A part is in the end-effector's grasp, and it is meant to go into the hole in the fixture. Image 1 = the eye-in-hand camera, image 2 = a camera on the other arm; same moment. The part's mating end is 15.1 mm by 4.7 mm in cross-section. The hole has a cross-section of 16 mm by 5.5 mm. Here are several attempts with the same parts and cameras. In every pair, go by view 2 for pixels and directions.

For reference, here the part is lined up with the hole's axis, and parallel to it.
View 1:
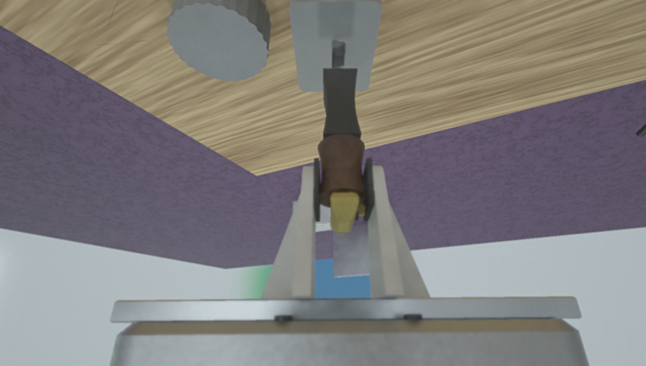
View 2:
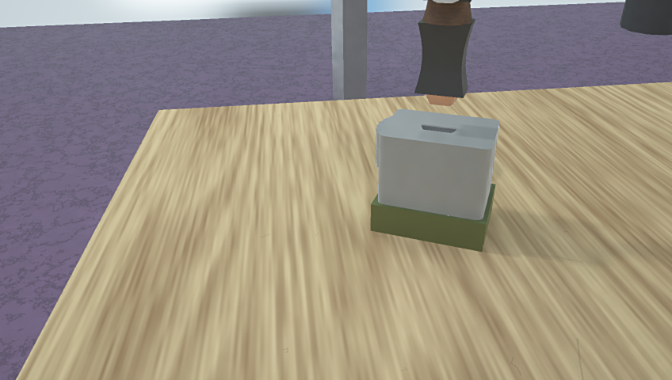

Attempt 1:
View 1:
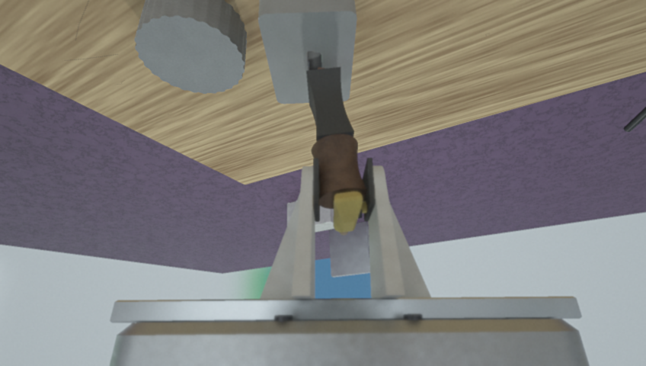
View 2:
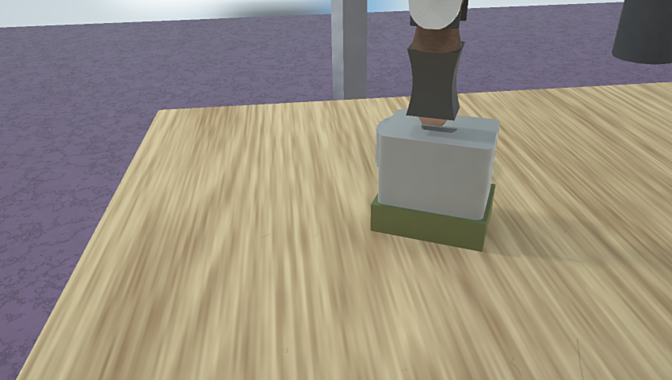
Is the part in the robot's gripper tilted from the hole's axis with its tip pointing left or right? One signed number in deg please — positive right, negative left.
1
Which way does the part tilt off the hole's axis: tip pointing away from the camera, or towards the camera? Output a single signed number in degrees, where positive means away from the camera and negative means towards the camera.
5
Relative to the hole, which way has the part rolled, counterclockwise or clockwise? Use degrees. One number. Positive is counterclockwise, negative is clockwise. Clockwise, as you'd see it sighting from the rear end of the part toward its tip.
0
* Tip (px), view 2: (432, 123)
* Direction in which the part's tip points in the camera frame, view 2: [0.06, 0.83, 0.56]

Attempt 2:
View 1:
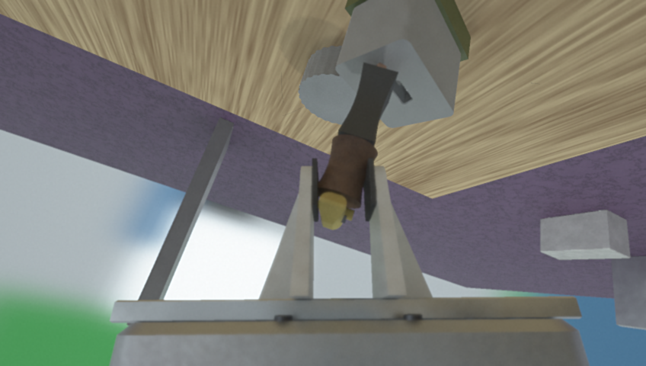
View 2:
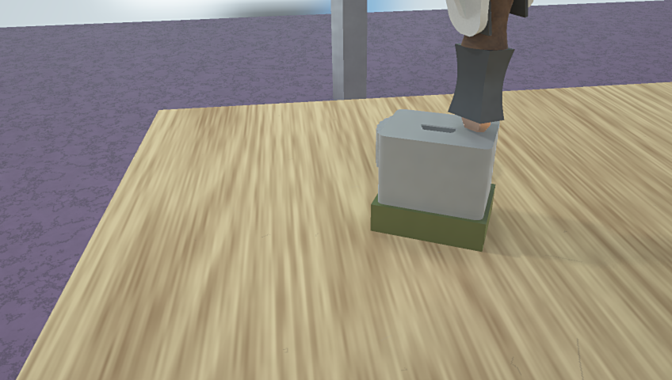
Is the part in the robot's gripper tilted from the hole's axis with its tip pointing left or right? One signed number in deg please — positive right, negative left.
-1
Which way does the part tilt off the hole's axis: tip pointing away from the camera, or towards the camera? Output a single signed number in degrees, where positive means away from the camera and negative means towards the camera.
-6
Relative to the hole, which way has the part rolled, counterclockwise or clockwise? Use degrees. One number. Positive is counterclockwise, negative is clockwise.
-41
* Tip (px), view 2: (473, 129)
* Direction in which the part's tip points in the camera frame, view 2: [-0.02, 0.92, 0.40]

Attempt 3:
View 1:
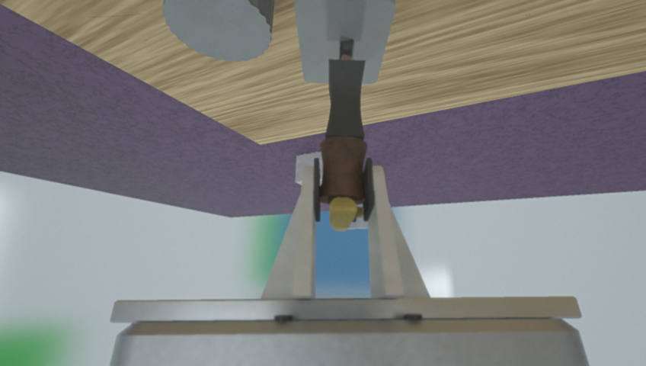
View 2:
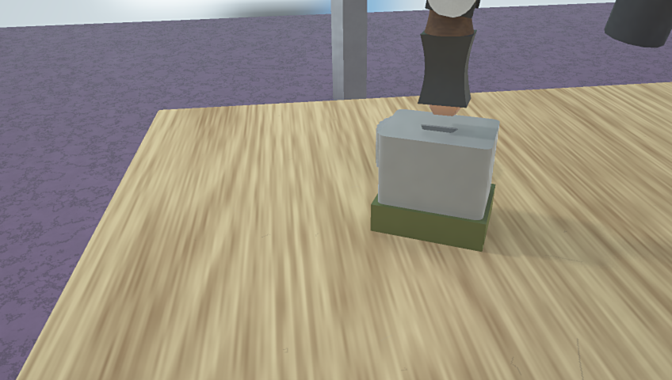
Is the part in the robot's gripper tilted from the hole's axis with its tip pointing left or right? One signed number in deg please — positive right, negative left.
1
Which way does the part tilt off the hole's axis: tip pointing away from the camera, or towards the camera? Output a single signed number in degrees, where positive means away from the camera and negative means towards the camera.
-1
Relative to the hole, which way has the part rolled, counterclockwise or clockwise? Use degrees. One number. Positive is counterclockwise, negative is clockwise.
0
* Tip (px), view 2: (443, 114)
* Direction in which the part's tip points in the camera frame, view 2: [0.03, 0.88, 0.47]

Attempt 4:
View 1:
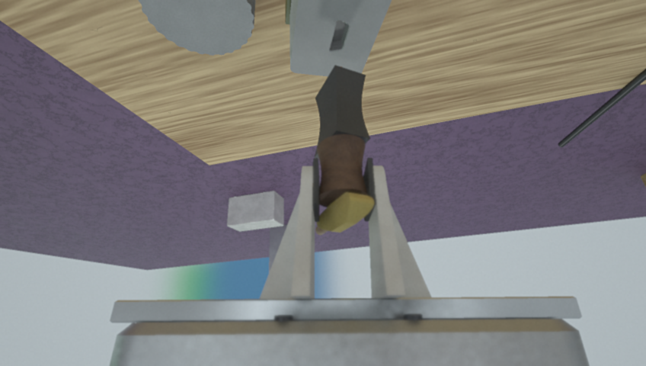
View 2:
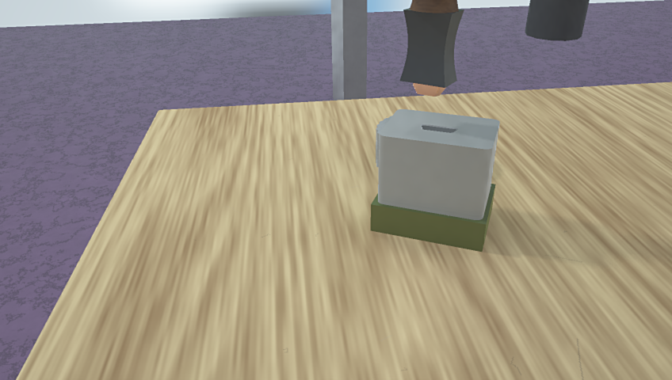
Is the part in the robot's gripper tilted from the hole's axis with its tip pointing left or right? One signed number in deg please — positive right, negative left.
0
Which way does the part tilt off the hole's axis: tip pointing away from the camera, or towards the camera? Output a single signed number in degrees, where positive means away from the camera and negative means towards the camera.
-3
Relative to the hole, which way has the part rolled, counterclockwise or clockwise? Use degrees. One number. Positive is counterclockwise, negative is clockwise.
-12
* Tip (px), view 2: (427, 94)
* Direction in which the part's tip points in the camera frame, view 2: [0.00, 0.89, 0.45]
